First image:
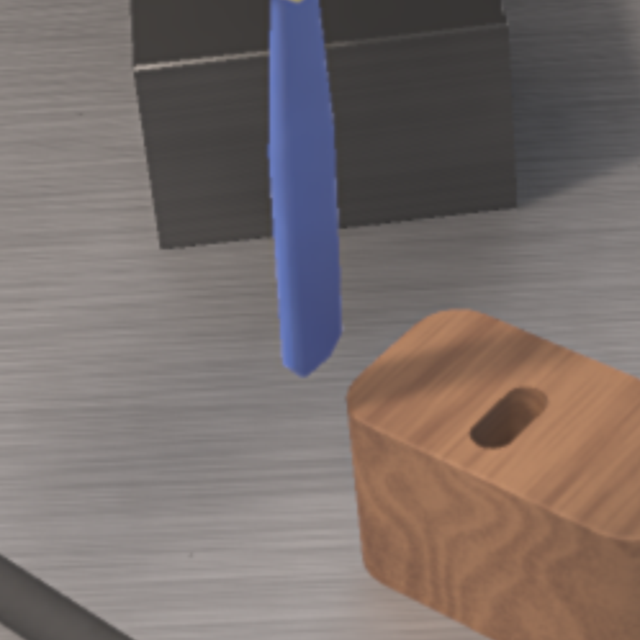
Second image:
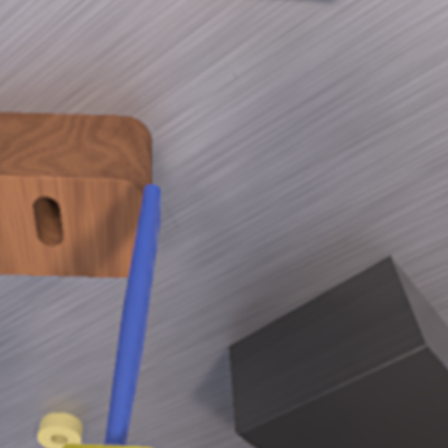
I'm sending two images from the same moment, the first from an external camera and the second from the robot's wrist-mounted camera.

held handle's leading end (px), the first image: (313, 363)
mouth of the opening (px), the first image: (509, 417)
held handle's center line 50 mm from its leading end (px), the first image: (301, 129)
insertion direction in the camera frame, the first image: [0.09, 0.81, 0.59]
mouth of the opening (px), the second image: (48, 222)
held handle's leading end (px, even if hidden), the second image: (153, 198)
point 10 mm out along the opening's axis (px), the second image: (42, 243)
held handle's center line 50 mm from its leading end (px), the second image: (132, 336)
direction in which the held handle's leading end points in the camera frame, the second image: [0.08, -0.69, 0.71]
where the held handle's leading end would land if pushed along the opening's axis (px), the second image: (154, 182)
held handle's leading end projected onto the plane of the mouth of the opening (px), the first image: (317, 399)

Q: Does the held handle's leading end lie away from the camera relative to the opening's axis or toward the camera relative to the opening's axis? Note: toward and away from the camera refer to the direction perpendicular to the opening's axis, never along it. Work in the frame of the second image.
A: toward

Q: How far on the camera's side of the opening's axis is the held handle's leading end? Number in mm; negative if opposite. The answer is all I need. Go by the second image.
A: 20.0

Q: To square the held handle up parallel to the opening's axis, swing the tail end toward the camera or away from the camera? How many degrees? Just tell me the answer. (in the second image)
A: toward, 1 degree

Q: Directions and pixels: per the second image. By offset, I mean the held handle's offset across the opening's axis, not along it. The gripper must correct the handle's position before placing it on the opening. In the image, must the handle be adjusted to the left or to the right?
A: To the left

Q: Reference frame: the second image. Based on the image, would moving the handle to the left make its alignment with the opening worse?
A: No

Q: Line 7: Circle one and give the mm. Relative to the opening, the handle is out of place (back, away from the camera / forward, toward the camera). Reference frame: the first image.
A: Back, away from the camera, 8.6 mm

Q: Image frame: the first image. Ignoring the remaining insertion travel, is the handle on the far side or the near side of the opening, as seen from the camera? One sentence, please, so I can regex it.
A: It is on the far side.

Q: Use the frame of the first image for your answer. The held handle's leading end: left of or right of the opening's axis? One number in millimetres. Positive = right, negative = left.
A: -32.5

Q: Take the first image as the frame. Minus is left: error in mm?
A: -32.5 mm
